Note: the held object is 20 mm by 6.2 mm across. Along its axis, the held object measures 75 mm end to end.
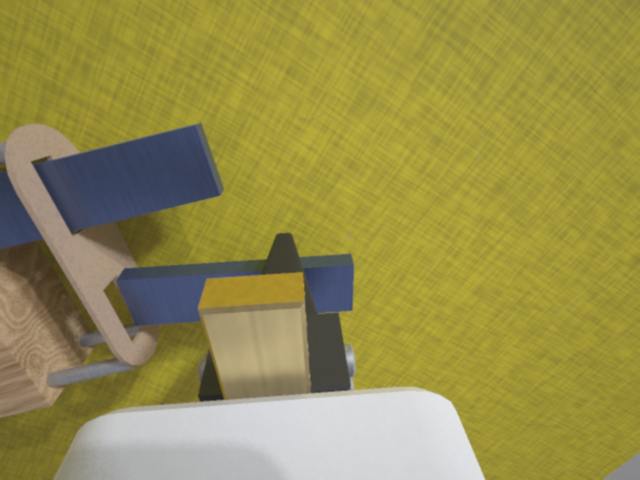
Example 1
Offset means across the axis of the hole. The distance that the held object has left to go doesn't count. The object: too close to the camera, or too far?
Too close
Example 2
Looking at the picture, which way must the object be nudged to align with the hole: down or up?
Down
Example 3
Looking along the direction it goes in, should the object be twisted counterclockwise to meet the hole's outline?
No.
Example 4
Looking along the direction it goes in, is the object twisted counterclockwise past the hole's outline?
Yes.
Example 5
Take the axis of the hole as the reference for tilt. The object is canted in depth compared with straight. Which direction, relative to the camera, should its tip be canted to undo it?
Away from the camera
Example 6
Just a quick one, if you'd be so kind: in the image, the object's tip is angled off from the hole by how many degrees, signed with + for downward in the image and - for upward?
-9°
